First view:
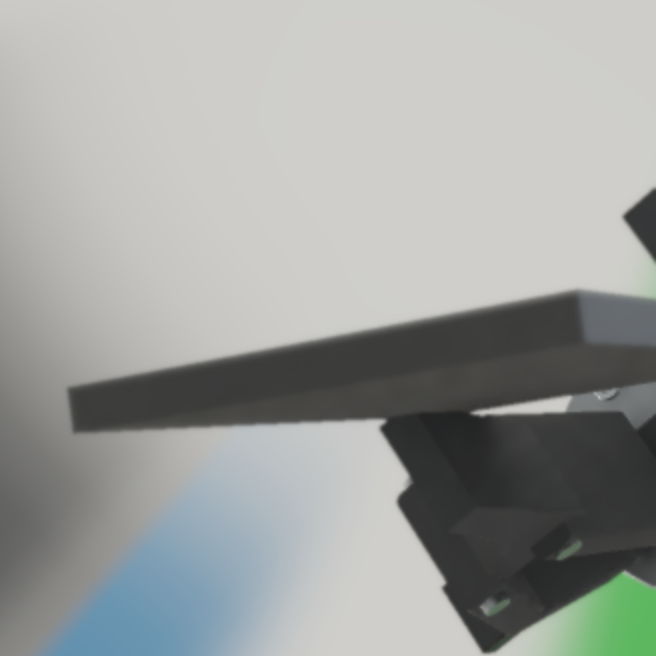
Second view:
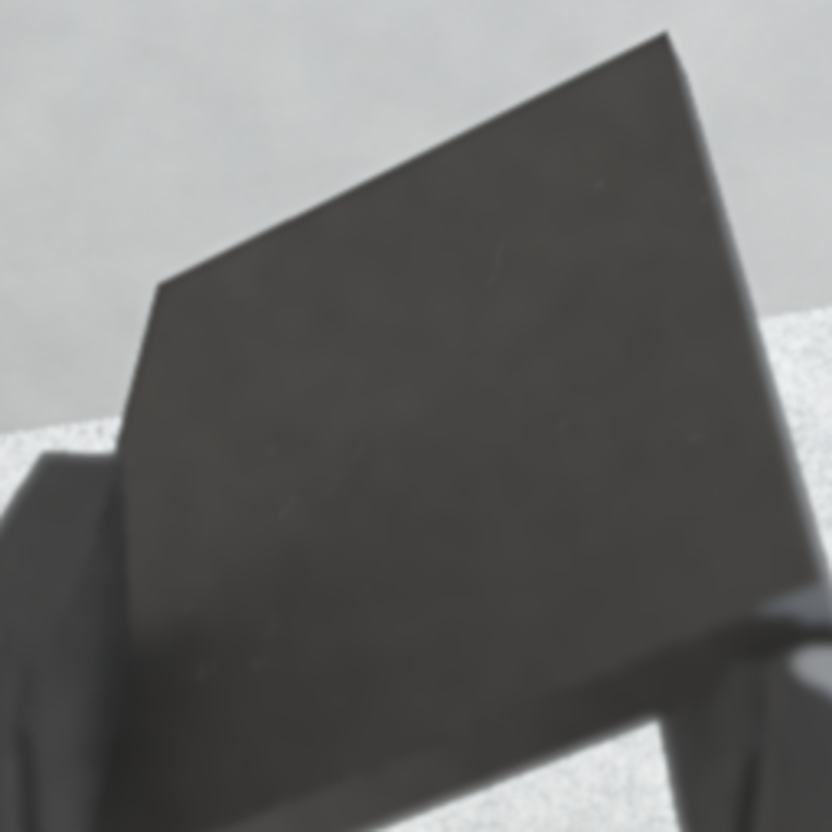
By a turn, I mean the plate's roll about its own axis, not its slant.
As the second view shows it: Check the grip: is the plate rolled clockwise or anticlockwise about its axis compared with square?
anticlockwise
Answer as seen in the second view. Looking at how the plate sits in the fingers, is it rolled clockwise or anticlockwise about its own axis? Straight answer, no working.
anticlockwise
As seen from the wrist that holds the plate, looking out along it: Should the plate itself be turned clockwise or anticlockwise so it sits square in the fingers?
clockwise
